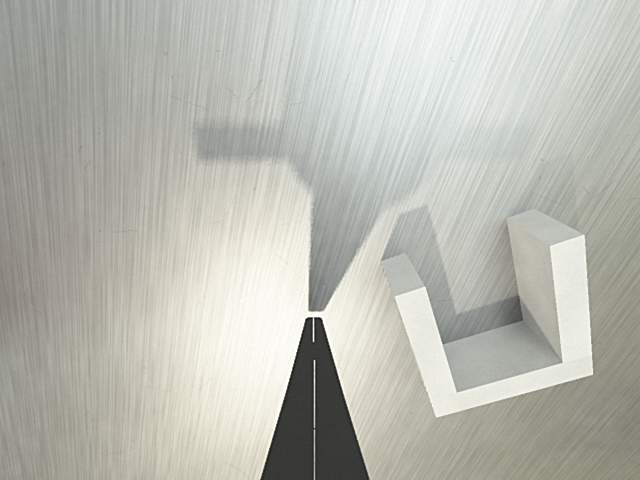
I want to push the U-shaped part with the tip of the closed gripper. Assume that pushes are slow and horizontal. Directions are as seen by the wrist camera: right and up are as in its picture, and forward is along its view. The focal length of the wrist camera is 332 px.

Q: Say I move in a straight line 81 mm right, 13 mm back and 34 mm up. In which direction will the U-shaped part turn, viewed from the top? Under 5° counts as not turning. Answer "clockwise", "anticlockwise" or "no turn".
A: clockwise

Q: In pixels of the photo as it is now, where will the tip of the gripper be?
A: (465, 262)

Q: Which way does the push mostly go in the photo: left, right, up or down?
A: right
